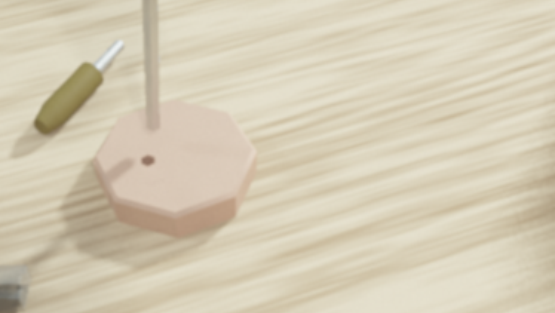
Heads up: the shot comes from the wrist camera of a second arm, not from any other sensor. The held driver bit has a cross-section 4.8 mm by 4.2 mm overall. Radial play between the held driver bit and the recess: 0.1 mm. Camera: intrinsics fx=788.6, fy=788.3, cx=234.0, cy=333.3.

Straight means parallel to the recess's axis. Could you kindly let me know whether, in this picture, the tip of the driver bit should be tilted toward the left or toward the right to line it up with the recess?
The tip should be tilted toward the right.

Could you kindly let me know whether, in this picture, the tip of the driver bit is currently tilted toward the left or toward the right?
The tip is tilted toward the left.

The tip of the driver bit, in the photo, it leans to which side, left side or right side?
left

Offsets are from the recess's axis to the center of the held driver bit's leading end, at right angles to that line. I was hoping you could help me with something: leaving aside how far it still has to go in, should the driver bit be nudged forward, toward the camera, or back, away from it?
forward

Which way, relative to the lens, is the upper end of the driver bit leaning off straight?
Toward the lens

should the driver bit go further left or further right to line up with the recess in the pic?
further left

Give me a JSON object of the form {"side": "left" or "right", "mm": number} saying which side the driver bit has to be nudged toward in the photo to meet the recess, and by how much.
{"side": "left", "mm": 3.0}

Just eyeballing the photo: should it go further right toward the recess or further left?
It should go further left.
